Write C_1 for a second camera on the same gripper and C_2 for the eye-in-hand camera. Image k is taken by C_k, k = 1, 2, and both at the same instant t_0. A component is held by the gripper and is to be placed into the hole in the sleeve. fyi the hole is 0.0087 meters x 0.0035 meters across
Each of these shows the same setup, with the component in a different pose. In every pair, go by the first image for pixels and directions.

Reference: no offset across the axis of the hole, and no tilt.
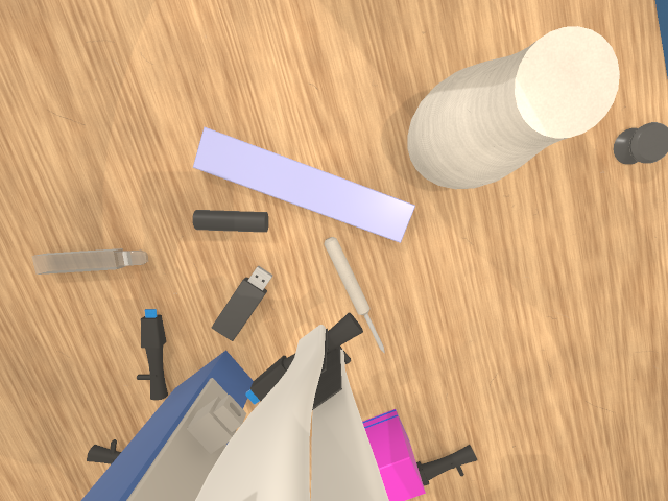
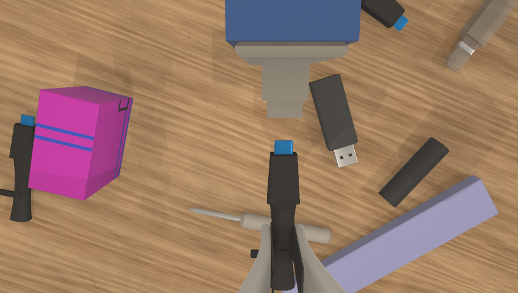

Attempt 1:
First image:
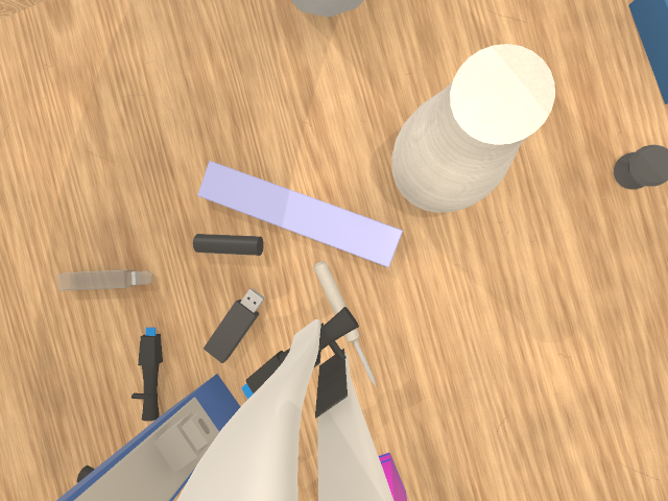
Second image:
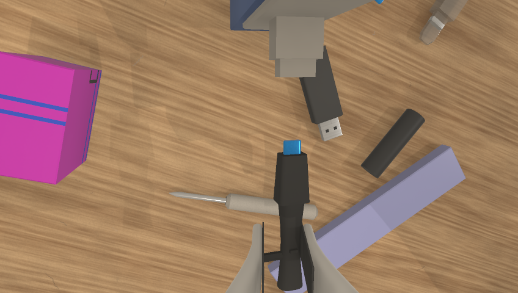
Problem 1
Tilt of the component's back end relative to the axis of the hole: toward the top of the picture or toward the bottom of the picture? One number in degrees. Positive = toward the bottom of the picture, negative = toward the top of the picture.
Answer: 0

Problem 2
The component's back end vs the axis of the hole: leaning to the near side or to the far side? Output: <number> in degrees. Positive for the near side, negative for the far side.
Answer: 0

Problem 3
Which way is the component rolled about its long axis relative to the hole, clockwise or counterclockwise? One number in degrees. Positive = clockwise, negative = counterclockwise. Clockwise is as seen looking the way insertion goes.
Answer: +6

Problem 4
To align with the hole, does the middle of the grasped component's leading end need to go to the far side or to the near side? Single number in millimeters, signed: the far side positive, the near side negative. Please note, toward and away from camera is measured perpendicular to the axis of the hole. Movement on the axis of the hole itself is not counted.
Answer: -3.4
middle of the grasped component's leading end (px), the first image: [245, 393]

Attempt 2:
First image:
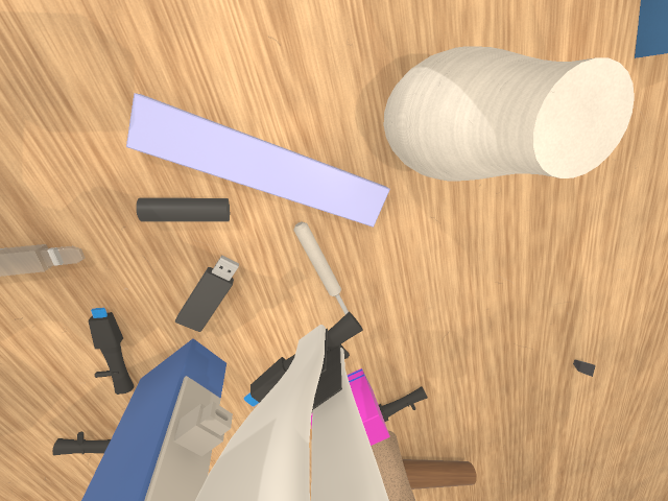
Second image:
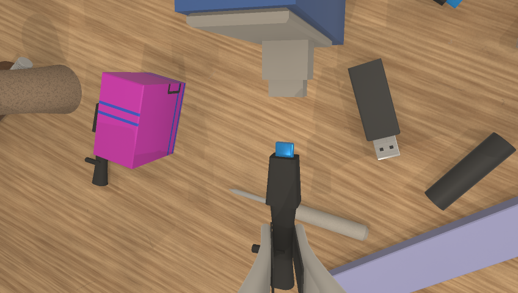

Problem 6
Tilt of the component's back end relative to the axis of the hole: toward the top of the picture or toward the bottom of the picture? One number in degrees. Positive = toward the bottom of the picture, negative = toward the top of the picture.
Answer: -1

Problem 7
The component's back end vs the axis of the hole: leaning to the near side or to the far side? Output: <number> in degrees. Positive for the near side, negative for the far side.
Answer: -4

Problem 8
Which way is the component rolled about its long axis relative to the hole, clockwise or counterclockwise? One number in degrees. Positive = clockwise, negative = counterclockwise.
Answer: 0

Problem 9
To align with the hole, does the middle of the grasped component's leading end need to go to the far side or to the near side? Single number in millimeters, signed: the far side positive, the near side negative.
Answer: +3.3
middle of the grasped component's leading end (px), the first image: [248, 402]
